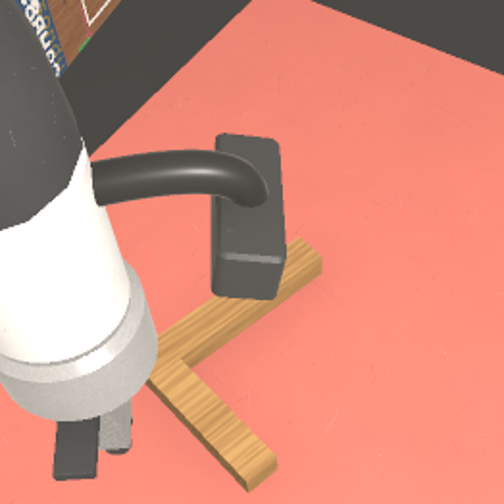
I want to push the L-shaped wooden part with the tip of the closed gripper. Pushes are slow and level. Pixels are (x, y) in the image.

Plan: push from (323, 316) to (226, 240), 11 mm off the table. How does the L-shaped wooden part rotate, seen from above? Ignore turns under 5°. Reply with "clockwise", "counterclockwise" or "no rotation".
counterclockwise
